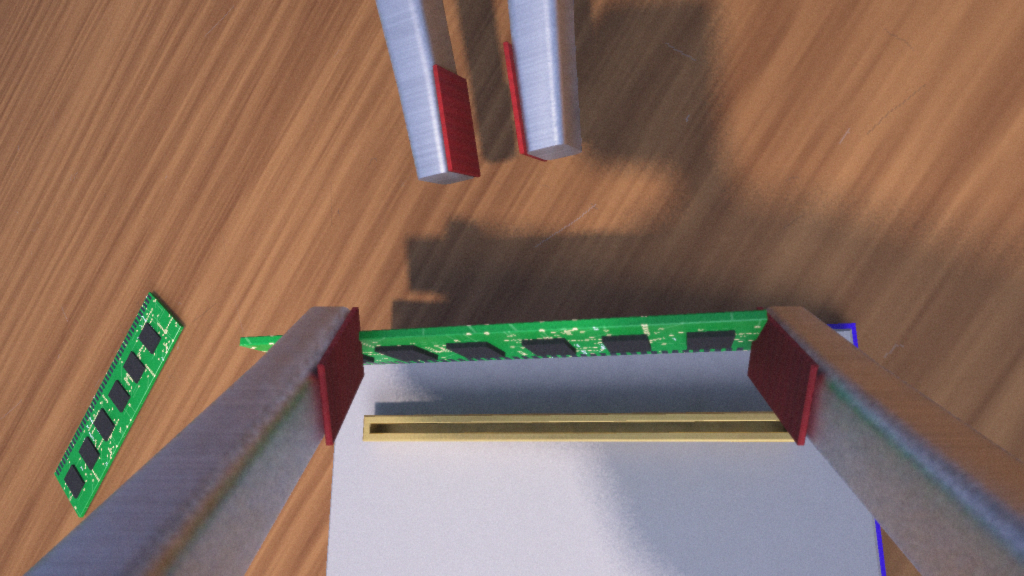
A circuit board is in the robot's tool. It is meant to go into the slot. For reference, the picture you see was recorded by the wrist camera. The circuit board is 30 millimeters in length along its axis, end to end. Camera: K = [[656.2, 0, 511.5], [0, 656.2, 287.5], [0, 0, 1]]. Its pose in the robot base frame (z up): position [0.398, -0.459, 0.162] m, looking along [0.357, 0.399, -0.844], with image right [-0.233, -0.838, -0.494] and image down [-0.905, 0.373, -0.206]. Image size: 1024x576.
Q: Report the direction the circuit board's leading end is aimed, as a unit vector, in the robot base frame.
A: [0.06, 0.25, -0.97]
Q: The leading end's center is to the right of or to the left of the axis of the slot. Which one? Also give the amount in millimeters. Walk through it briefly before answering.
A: Leading end at (519, 355), slot at (563, 427)
Gap along the axis ≈ 11.6 mm
Pushed straight in, it lands at (531, 362)
Its miss has a component of 31.3 px to the left
Scale that way ≈ 4.41 px/mm
Offset = 31.3 / 4.41 = 7.1 mm
Answer: 7.1 mm left
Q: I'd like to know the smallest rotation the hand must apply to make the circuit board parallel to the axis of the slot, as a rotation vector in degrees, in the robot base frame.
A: [1, -1, 0]
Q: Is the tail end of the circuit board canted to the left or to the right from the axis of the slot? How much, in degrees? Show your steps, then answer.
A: Leading end at (519, 355)
30 mm back along its center line: (476, 329)
If it were straight, that would be at (479, 331)
The difference has a component of 2.8 px to the left
At about 5.74 px/mm, that's 2.8 / 5.74 = 0.5 mm
Its tail end leans asin(0.5 / 30) = 1° that way, so its leading end points to the right
Answer: 1° left
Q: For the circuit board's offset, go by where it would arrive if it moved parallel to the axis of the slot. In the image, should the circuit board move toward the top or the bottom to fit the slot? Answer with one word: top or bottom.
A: bottom
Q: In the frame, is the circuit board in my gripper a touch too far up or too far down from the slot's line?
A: up
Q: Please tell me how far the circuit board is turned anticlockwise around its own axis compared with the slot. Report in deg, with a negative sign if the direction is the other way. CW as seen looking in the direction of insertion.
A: 0
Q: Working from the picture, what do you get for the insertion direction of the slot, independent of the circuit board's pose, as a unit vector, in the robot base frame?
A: [0.07, 0.27, -0.96]
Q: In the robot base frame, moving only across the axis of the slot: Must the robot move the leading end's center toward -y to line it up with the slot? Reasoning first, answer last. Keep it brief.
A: Move to the right ≈ 7.1 mm, along [-0.26, -0.93, -0.28]
Move toward the bottom of the picture ≈ 14.5 mm, along [-0.96, 0.27, 0.00]
y: 7.1 × -0.93 + 14.5 × 0.27 = -2.7 mm
Answer: Yes
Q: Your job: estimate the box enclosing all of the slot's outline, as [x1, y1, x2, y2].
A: [376, 420, 779, 432]
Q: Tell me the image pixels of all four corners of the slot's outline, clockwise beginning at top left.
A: (376, 423), (778, 420), (779, 431), (376, 432)
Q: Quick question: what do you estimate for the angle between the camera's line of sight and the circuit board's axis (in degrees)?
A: 16
